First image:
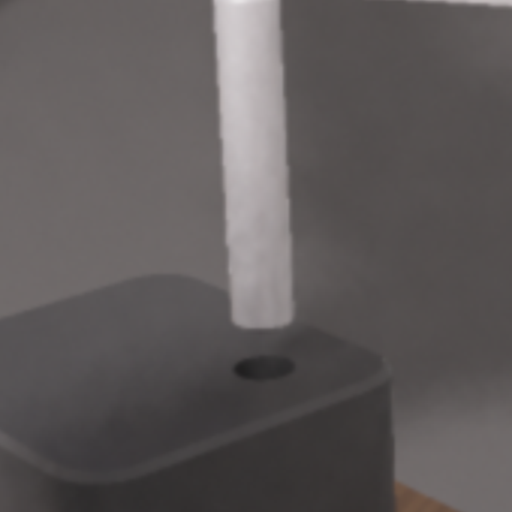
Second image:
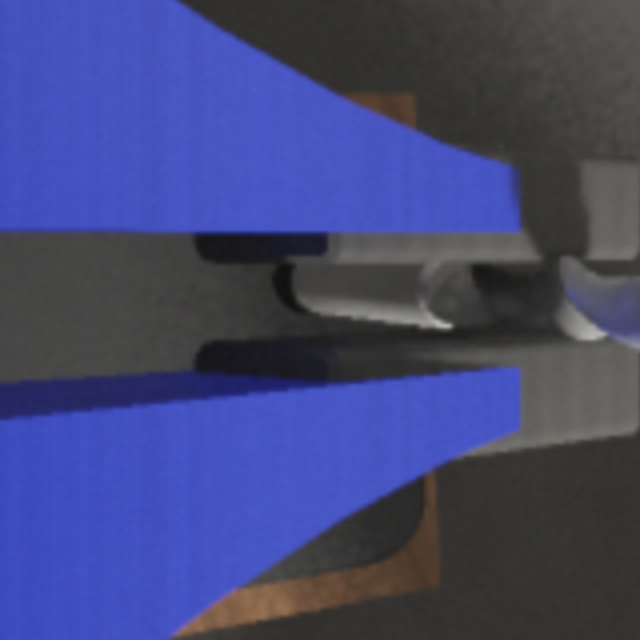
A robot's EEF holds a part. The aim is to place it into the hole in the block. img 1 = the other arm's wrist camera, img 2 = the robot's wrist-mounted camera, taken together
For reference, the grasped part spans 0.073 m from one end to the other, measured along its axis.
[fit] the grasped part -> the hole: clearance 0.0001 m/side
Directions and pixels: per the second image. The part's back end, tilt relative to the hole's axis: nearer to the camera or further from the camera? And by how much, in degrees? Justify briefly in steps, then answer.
If it were straight, the part would be seen about 17° from end-on
It's seen about 17° from end-on
Its back end leans 17 - 17 = 0°
So: 0 degrees
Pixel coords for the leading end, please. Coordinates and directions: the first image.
(263, 322)
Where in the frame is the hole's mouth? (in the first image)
(264, 367)
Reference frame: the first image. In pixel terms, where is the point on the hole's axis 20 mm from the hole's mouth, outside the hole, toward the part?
(254, 172)
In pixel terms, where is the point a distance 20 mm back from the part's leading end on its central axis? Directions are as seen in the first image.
(253, 124)
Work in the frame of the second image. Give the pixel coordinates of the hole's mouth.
(308, 280)
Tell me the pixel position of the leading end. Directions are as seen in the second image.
(324, 280)
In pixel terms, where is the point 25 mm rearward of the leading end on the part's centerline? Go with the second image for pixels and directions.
(422, 287)
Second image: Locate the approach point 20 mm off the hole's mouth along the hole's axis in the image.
(380, 285)
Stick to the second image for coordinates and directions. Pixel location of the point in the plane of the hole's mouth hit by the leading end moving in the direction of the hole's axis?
(308, 279)
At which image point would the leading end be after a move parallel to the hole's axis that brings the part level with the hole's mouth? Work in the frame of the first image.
(265, 367)
